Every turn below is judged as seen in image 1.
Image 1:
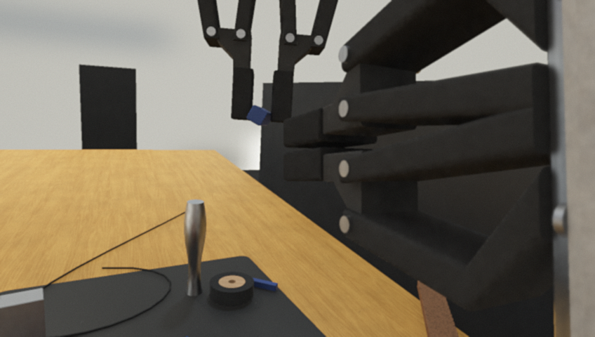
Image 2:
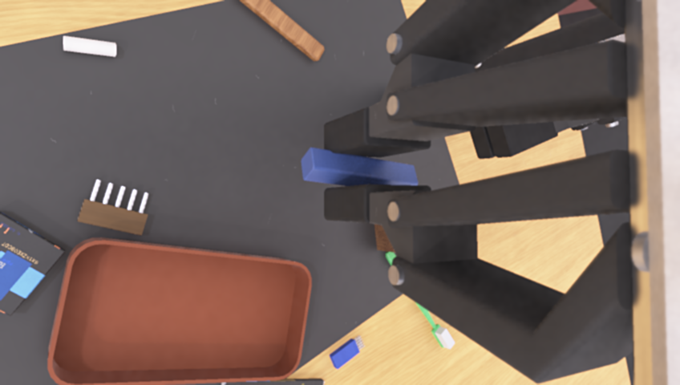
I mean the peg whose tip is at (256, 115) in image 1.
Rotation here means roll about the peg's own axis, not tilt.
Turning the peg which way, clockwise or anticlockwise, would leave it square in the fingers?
Anticlockwise
